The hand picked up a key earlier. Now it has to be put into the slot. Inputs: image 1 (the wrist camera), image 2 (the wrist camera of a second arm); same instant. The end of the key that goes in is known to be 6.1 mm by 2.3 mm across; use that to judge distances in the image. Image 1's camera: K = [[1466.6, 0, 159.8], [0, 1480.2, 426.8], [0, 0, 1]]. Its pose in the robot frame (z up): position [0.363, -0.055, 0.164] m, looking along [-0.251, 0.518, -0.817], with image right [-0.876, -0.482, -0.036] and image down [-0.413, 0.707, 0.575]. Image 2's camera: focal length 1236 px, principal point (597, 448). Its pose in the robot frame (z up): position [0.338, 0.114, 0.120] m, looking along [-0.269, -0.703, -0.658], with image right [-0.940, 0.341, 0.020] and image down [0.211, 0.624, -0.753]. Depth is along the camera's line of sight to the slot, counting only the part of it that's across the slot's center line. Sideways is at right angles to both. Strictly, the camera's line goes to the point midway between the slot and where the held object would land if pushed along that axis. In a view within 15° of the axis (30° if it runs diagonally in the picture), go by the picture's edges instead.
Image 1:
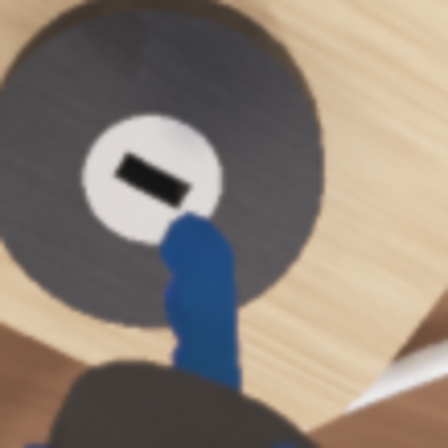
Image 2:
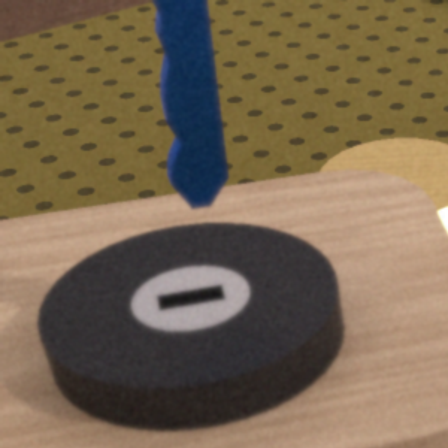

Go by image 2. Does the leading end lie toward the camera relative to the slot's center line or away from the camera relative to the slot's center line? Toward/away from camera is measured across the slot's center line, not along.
Away
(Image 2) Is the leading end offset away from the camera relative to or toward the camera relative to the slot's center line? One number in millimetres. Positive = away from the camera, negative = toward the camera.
2
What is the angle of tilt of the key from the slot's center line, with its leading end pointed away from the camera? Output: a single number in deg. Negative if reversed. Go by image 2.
2
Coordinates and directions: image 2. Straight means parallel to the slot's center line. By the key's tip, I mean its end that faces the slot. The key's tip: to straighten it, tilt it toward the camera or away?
Toward, by 2°.
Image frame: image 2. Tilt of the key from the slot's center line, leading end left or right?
Left
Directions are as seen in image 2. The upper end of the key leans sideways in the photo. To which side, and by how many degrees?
Right, 4°
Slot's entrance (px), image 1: (152, 180)
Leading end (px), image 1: (192, 225)
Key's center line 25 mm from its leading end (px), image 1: (198, 411)
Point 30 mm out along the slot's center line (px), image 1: (135, 364)
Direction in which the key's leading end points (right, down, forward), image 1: [0.00, -0.63, 0.78]
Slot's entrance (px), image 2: (191, 297)
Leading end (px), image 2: (199, 201)
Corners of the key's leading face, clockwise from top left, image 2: (187, 197), (206, 195), (210, 206), (192, 208)
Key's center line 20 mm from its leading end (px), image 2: (172, 12)
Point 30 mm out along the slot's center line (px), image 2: (125, 20)
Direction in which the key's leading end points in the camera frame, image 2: [-0.09, 0.74, 0.67]
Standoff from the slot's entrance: 10 mm
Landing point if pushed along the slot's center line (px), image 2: (216, 281)
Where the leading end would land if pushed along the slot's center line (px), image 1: (194, 174)
